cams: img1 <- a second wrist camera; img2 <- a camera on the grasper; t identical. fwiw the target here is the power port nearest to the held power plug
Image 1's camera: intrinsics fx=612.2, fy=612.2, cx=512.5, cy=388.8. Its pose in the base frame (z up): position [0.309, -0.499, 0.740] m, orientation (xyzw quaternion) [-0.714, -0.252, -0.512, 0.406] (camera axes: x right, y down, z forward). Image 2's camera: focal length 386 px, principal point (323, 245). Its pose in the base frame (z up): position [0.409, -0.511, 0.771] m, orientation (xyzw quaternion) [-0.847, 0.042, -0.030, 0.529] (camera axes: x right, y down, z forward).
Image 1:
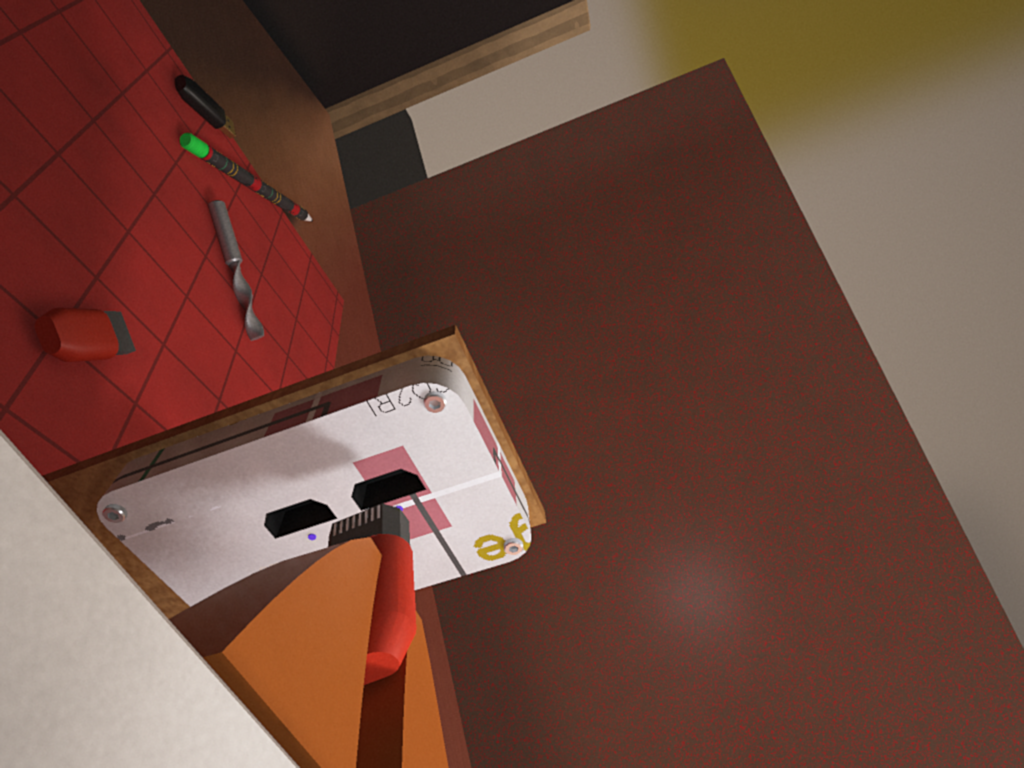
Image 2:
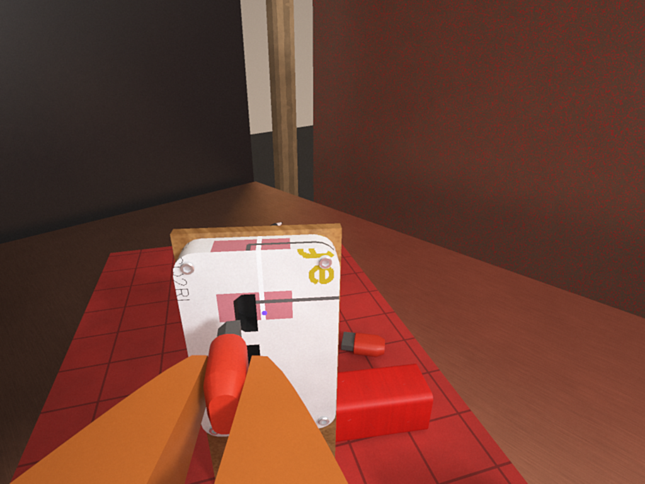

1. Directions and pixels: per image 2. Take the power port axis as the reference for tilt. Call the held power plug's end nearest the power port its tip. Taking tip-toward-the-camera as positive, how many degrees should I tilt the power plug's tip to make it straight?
6 degrees

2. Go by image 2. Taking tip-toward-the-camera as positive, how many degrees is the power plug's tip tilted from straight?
-6 degrees

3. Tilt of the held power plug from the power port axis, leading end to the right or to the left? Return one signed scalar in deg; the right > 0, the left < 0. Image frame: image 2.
-3

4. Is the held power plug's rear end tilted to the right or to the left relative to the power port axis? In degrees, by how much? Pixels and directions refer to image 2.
right, 3 deg

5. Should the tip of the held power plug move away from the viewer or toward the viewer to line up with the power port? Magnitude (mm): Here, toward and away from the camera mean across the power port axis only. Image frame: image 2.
toward, 1.5 mm

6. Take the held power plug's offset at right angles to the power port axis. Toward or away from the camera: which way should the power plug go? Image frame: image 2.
Toward the camera

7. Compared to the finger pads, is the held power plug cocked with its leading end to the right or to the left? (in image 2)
left

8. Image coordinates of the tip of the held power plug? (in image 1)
(365, 523)

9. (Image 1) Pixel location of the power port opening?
(385, 488)

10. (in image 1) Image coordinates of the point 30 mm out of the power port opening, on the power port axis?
(367, 592)

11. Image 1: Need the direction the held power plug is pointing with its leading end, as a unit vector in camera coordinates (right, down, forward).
[-0.17, -0.57, 0.81]

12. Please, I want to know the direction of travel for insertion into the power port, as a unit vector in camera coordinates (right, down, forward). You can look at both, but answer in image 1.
[-0.06, -0.54, 0.84]

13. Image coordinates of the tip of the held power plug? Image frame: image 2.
(231, 341)

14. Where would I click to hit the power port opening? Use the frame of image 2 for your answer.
(245, 313)

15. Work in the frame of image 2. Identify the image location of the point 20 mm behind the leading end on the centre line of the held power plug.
(228, 380)

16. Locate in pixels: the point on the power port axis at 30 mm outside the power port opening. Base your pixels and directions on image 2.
(238, 371)

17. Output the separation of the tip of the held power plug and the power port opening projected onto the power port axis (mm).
14.7 mm

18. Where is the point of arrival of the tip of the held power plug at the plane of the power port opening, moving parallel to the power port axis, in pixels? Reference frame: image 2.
(235, 316)

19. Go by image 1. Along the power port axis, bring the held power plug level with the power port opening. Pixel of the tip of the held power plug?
(375, 477)
